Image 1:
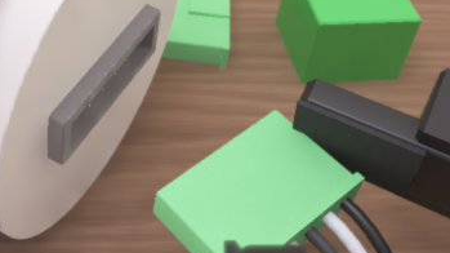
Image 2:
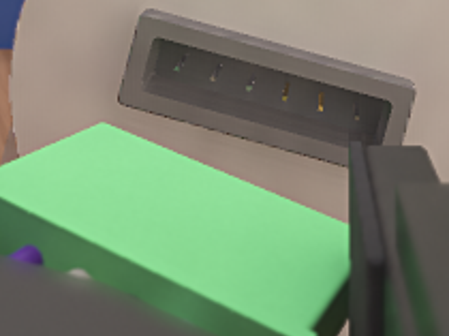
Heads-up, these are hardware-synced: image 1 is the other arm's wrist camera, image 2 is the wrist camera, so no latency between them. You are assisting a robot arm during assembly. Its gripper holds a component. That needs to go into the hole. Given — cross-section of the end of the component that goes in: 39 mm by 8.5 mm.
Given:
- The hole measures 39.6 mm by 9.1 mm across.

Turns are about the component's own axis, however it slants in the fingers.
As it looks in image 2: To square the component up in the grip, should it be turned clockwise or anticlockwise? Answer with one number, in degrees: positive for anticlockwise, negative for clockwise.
14

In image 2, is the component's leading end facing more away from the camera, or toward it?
Away

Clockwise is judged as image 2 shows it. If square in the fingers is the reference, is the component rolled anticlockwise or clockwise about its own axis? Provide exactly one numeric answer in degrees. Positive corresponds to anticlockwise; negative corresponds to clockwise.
-14
